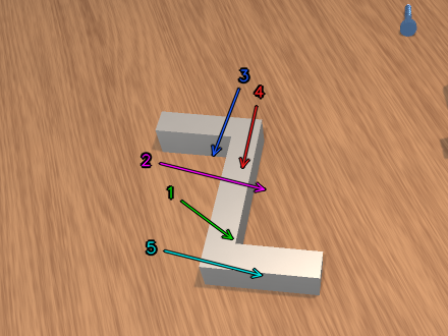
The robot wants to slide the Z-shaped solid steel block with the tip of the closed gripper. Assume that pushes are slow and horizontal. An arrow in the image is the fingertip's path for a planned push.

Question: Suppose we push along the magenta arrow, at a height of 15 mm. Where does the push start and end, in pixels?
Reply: From [160, 163] to [264, 189]

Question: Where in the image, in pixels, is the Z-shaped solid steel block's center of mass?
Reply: [235, 197]

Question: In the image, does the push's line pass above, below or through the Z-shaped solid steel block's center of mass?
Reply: Above it

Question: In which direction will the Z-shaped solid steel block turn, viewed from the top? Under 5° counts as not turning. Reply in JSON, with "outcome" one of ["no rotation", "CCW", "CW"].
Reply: {"outcome": "CW"}
